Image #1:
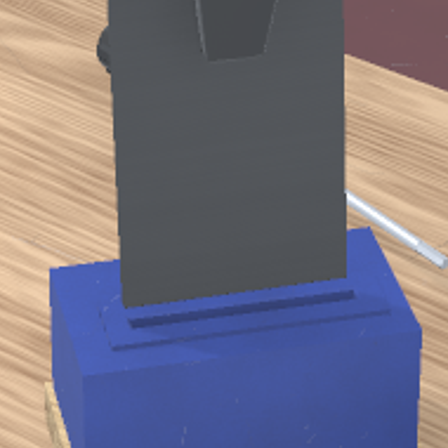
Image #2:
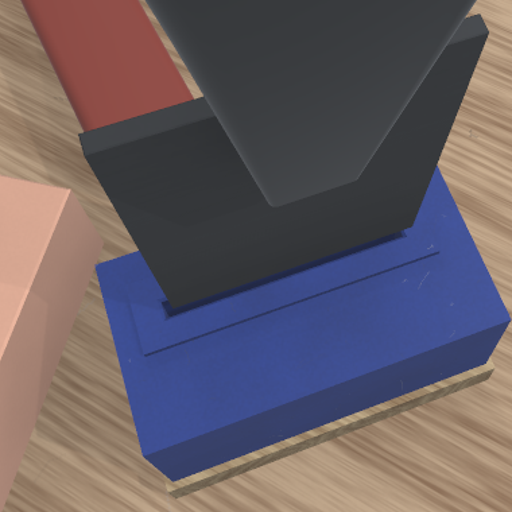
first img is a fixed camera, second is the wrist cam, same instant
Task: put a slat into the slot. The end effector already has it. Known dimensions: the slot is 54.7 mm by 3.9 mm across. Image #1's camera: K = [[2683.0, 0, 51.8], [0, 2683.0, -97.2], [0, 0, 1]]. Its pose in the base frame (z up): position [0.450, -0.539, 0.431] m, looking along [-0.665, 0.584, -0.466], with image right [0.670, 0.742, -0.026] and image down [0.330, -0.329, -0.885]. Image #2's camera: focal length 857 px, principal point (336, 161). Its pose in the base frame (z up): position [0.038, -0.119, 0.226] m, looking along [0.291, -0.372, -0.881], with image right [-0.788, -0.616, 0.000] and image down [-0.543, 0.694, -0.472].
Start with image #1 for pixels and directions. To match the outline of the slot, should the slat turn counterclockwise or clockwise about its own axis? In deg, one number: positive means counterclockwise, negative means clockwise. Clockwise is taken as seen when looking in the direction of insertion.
0.0
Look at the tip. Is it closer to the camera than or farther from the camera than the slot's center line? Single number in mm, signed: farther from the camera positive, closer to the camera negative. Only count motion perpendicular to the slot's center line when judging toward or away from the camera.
0.4
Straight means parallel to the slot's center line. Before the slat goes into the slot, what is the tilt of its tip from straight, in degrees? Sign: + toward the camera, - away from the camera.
+5.7°
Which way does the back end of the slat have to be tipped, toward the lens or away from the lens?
Toward the lens
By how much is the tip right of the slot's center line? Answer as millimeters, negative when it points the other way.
-2.2
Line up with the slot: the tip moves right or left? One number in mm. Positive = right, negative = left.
2.2
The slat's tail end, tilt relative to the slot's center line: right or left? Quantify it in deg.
1.9° left
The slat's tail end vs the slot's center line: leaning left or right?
left
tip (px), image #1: (234, 290)
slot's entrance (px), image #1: (244, 307)
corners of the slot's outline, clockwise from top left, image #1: (129, 317), (353, 287), (357, 297), (132, 327)
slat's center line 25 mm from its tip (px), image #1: (231, 196)
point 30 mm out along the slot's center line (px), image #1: (244, 201)
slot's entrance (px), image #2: (284, 267)
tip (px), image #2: (293, 260)
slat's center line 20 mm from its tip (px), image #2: (293, 231)
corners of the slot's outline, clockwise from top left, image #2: (160, 301), (396, 220), (403, 235), (165, 317)
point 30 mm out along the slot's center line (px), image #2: (275, 209)
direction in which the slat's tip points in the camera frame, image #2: [-0.04, 0.39, 0.92]
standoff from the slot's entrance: 4.6 mm
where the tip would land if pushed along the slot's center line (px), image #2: (294, 268)
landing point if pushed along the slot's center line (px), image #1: (234, 306)
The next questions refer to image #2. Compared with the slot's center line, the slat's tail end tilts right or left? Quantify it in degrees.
1.7° right
